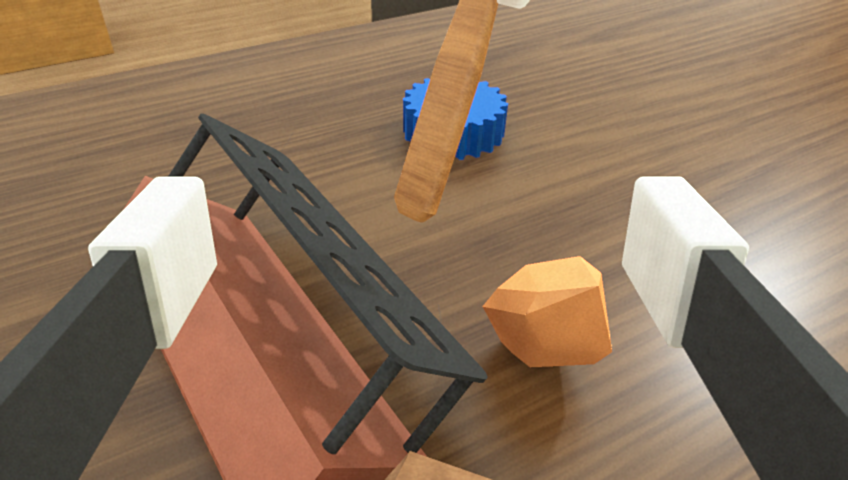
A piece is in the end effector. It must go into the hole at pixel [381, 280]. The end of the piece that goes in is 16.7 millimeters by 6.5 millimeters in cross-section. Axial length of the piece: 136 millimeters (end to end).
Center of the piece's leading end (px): [411, 217]
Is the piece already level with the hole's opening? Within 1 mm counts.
No
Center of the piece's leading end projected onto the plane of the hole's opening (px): [367, 276]
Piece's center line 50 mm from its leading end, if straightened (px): [505, 88]
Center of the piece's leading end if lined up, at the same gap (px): [424, 223]
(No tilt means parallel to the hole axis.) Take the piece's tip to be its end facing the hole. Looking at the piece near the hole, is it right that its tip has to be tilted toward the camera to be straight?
Yes
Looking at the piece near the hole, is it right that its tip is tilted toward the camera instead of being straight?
No
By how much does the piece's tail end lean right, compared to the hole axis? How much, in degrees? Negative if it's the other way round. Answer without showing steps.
-18
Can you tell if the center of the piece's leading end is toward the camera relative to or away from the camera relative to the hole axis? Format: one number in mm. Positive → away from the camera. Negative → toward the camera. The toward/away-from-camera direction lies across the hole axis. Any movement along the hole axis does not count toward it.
-6
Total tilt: 19 degrees
